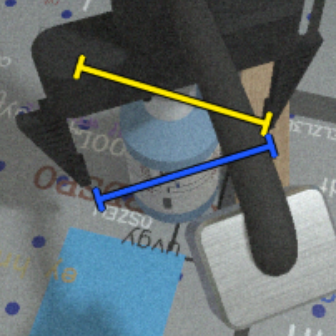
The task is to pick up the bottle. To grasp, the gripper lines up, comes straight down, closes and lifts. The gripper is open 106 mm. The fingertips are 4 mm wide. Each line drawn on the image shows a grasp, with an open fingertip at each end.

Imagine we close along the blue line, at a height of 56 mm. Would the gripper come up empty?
Yes.
